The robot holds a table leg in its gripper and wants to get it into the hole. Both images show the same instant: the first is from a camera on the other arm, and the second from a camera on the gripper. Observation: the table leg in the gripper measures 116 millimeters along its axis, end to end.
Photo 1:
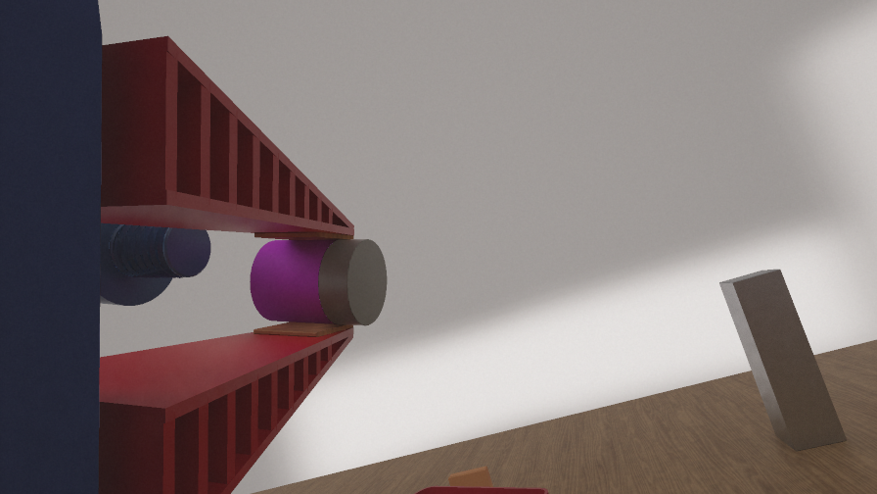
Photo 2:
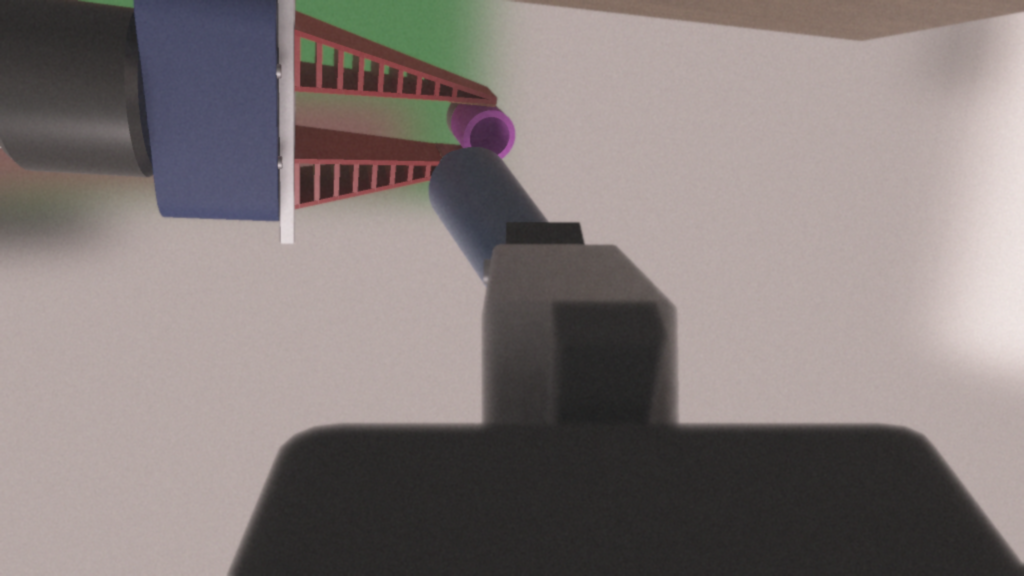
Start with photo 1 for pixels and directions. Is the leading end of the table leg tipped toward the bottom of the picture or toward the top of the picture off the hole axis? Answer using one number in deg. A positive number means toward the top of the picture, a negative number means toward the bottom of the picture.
0
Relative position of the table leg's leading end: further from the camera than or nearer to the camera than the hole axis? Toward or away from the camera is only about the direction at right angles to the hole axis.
Nearer
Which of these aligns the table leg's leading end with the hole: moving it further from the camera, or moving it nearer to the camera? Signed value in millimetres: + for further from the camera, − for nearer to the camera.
16.9
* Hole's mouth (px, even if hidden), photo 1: (276, 280)
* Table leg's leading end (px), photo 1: (190, 247)
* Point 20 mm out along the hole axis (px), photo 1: (219, 279)
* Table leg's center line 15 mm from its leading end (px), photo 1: (146, 248)
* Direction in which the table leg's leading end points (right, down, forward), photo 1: [0.94, 0.00, -0.34]
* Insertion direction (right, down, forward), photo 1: [0.94, 0.00, -0.34]
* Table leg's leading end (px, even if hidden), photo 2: (456, 168)
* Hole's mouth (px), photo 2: (489, 137)
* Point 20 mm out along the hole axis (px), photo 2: (505, 154)
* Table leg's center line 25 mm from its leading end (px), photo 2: (474, 194)
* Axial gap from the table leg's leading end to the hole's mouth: 14.2 mm
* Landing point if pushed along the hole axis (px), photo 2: (447, 155)
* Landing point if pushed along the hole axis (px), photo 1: (234, 247)
